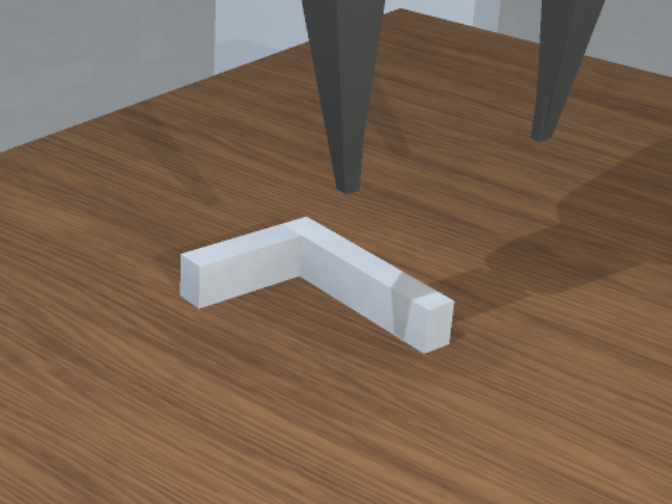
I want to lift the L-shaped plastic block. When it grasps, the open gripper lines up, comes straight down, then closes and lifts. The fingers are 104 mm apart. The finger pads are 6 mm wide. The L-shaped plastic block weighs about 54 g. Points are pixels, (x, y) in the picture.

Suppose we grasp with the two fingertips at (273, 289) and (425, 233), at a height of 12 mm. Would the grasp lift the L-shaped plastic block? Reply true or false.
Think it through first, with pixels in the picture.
Way in: clear.
The fingers overlap it by 11 mm from their tips.
Width at the pads: 15 mm
Once gripped, the pads press on it head-on.
Weight: about 54 g
Center of mass: (317, 275), 15 mm horizontally from the middle of where it's gripped
The pads can hold that.
Answer: true
